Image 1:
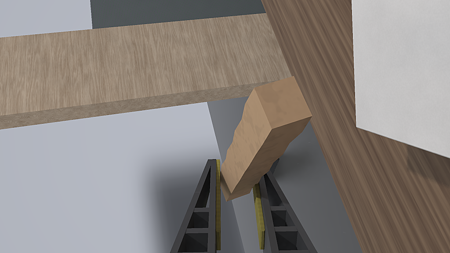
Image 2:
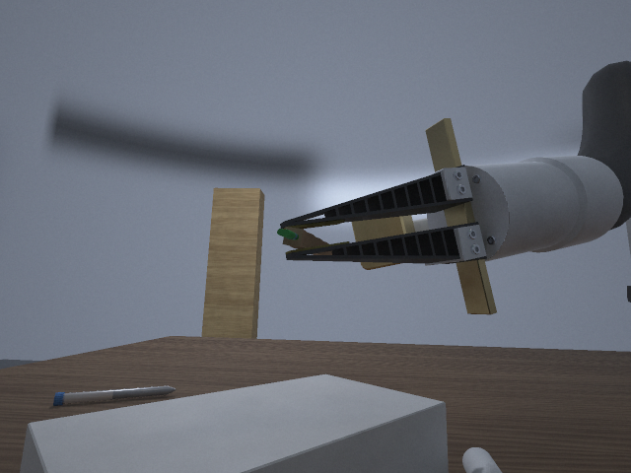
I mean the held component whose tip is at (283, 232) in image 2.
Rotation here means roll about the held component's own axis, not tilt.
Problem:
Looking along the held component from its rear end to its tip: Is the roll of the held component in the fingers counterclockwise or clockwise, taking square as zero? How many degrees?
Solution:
Counterclockwise, 19 degrees

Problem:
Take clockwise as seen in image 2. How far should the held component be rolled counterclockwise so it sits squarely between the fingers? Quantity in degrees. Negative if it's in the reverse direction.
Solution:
19

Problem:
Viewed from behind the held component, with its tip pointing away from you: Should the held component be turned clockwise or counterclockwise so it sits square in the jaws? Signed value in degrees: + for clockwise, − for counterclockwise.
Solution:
19

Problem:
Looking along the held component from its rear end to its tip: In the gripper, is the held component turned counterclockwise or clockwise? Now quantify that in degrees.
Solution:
Counterclockwise, 19 degrees
